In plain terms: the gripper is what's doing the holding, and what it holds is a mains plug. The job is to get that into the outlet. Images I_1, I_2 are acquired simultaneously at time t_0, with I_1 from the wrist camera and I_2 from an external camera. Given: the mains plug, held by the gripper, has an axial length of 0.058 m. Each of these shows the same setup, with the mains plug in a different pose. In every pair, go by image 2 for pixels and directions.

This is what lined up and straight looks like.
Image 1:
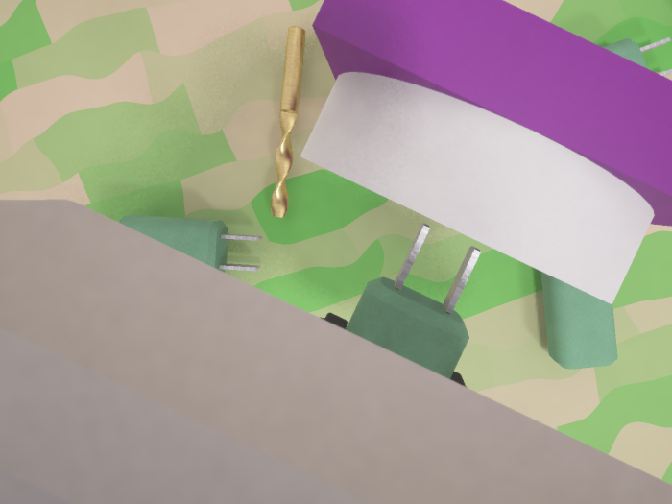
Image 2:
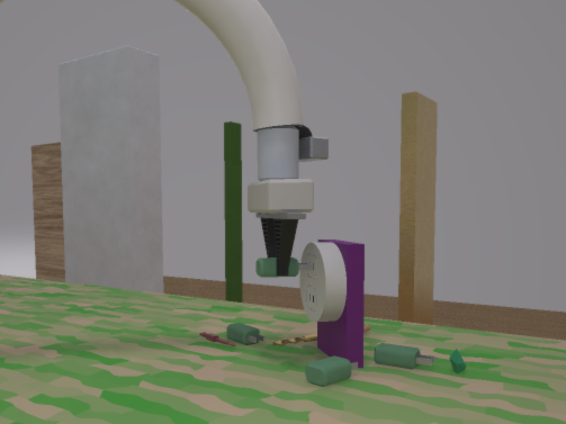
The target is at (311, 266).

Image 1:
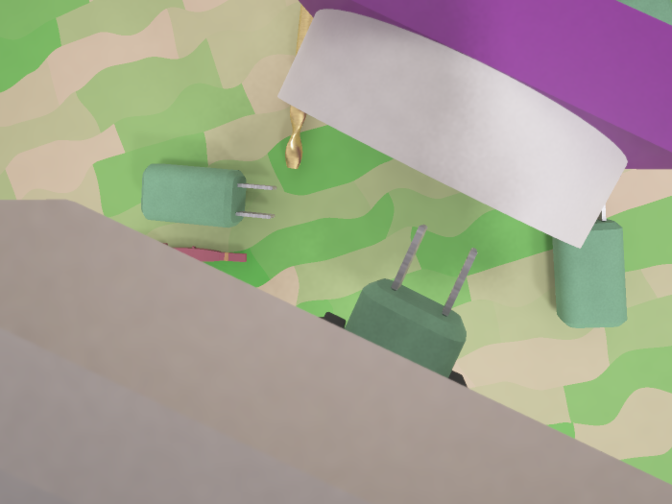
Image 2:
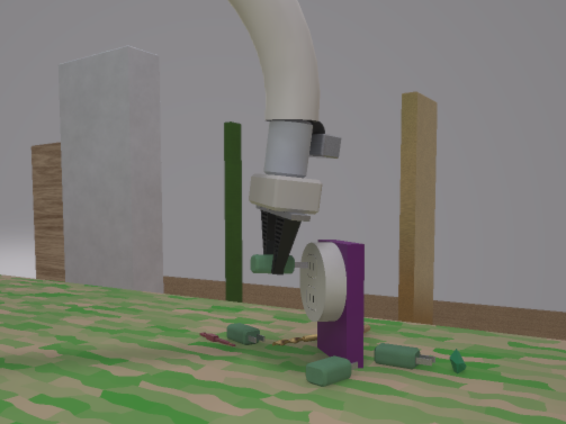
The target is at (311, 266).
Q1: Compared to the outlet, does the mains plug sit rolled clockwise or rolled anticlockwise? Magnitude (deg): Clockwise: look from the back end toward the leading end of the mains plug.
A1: Anticlockwise, 5°
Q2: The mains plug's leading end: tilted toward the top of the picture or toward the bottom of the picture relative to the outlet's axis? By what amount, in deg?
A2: Down, 3°
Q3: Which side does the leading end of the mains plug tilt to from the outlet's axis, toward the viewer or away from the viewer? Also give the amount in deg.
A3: Away, 3°

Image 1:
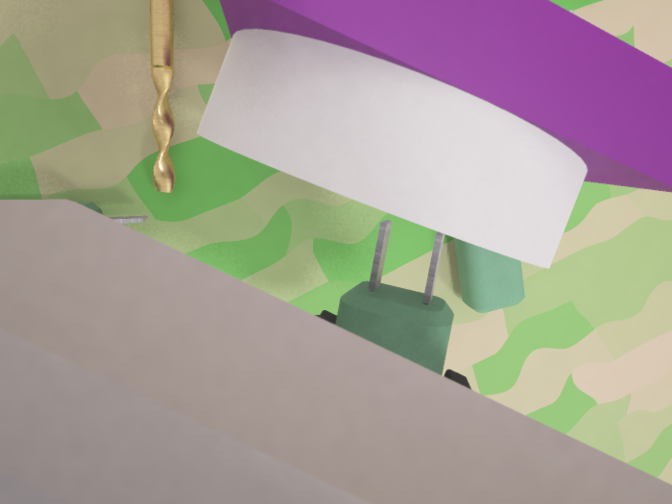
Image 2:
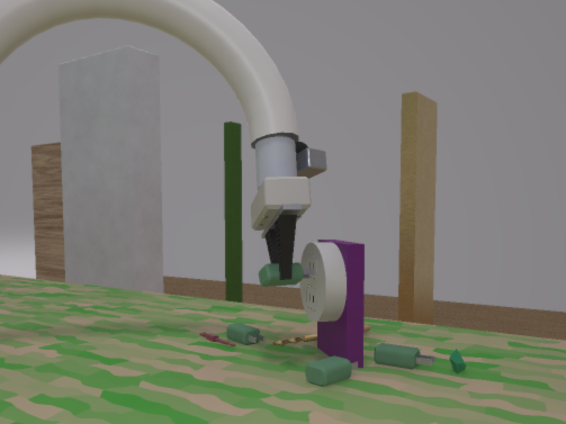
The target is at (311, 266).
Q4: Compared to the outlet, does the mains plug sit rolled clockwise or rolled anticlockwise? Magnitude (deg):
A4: Anticlockwise, 26°
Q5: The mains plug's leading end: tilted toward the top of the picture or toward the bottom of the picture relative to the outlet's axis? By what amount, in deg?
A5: Up, 1°
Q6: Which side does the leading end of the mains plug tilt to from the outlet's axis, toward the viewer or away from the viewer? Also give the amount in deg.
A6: Away, 11°

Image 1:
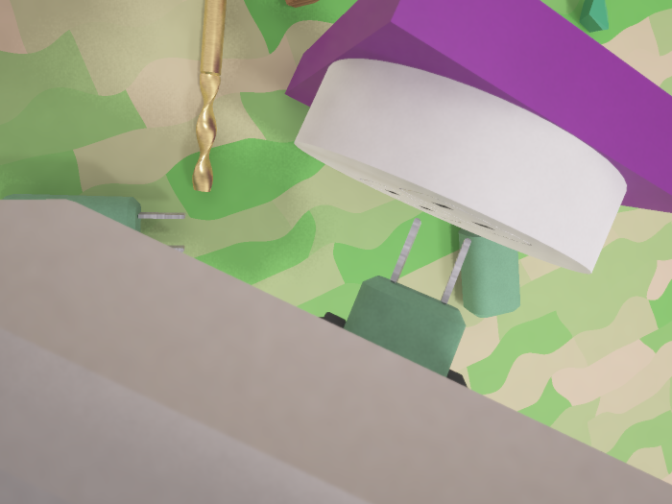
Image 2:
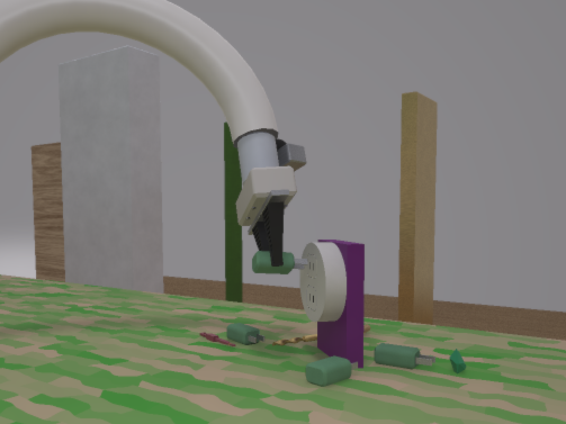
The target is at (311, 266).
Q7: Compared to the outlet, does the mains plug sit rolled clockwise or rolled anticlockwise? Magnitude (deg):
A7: Anticlockwise, 29°
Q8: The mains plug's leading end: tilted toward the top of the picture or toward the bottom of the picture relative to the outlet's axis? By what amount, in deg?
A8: Down, 4°
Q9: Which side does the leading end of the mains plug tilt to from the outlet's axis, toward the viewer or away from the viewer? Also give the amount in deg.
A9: Away, 1°

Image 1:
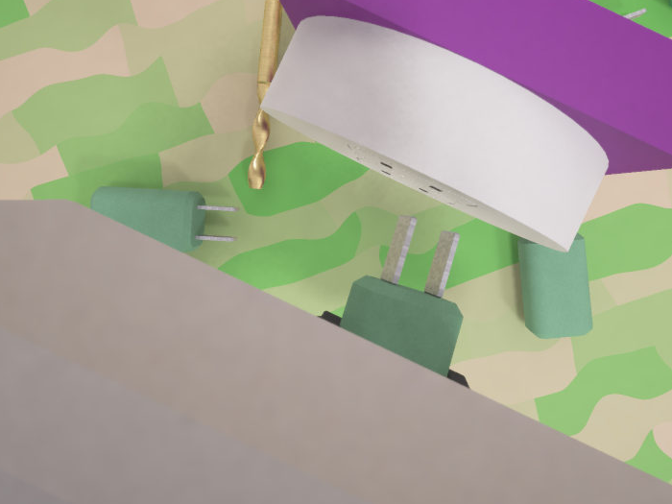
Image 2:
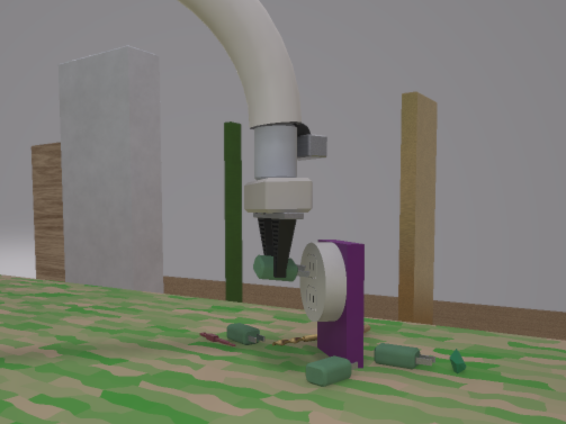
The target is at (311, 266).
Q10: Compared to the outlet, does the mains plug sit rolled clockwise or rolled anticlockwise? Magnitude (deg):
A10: Clockwise, 25°
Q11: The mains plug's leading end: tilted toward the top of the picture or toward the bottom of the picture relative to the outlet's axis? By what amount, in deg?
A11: Down, 6°
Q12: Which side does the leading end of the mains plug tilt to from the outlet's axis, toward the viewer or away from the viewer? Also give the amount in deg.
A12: Away, 9°

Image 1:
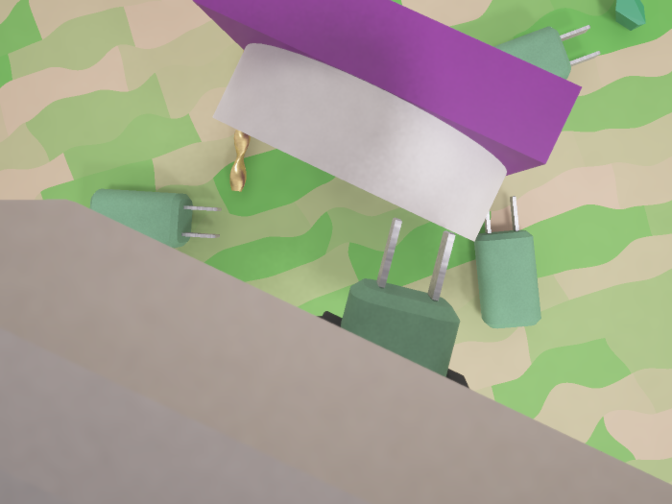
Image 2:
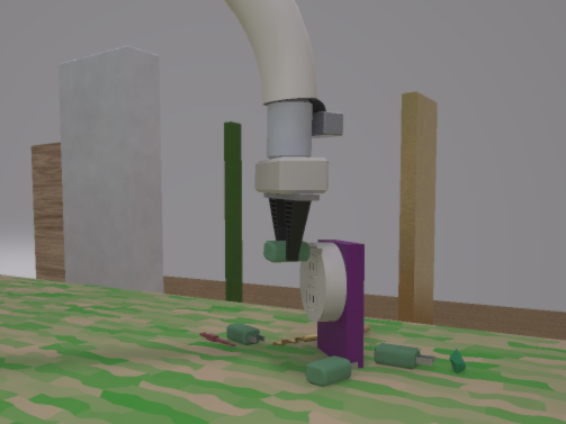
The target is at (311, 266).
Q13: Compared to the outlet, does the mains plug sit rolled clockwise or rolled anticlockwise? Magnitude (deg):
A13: Clockwise, 8°
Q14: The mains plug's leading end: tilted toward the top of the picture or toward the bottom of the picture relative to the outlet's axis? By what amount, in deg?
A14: 0°
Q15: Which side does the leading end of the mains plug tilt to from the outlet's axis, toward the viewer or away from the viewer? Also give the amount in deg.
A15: Away, 11°
